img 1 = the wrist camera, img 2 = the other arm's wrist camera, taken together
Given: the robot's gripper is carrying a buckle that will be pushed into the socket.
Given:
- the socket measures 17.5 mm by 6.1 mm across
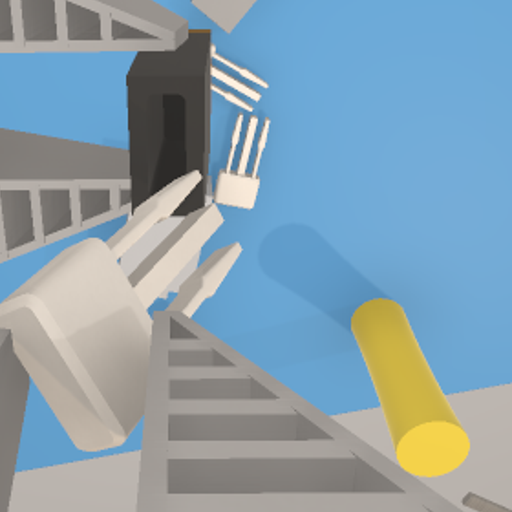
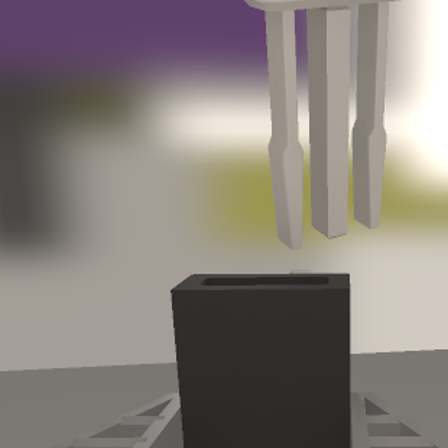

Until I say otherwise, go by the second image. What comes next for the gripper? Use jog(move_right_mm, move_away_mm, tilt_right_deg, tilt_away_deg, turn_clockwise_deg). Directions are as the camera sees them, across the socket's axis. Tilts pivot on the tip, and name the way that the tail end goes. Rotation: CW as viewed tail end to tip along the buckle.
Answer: jog(-9.2, -6.2, 1, 19, 32)
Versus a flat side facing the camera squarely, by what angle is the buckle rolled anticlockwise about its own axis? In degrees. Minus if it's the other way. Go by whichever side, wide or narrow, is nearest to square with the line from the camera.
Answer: 31
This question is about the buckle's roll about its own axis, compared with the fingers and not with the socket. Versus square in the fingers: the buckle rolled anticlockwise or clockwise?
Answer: Anticlockwise
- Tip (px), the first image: (208, 215)
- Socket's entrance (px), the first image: (166, 148)
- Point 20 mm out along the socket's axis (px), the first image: (154, 199)
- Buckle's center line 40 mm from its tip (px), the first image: (80, 352)
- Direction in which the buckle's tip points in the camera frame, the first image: [0.42, -0.44, 0.80]
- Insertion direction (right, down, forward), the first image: [0.09, -0.46, 0.88]
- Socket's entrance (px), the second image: (265, 281)
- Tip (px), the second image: (329, 232)
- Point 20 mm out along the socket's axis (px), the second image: (259, 127)
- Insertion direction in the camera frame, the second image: [0.01, 0.96, 0.28]
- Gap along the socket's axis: 5.8 mm
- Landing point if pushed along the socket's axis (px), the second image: (329, 272)
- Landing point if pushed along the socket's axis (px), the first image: (209, 200)
